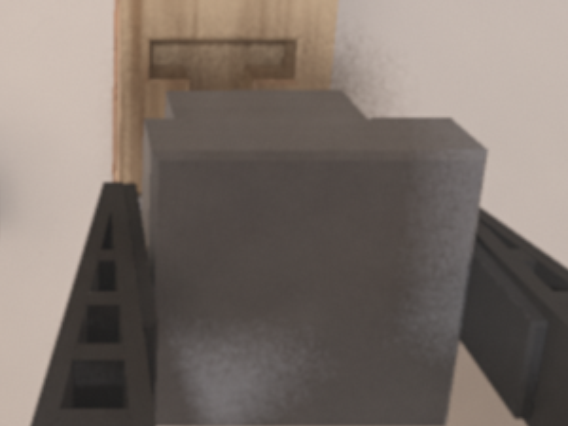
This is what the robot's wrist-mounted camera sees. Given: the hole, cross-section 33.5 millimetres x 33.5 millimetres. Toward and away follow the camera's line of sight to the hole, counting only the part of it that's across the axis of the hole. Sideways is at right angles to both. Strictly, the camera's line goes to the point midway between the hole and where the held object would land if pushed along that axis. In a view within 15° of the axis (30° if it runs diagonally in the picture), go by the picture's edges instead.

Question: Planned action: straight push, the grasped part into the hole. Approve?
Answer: Yes. It's lined up and straight, so slide it straight in.
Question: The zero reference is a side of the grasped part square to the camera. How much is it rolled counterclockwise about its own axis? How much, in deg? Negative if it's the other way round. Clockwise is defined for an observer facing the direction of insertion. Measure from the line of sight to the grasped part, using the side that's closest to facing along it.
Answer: -25
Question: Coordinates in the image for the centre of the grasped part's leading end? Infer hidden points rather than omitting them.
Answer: [247, 167]
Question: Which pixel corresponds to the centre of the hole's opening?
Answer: [221, 109]
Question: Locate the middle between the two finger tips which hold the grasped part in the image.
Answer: [270, 220]
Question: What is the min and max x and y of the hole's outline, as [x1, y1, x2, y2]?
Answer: [147, 40, 297, 175]
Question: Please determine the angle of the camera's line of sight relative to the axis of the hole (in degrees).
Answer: 26 deg
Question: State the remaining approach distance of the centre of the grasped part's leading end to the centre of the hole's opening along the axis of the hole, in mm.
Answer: 28.0 mm
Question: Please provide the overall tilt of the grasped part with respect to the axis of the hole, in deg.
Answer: 0 deg
